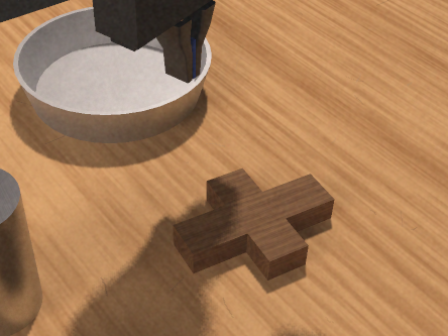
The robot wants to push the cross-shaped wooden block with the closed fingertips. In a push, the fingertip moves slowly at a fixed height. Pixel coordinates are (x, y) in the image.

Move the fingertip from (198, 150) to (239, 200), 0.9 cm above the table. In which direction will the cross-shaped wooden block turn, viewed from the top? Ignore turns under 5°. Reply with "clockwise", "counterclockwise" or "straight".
straight
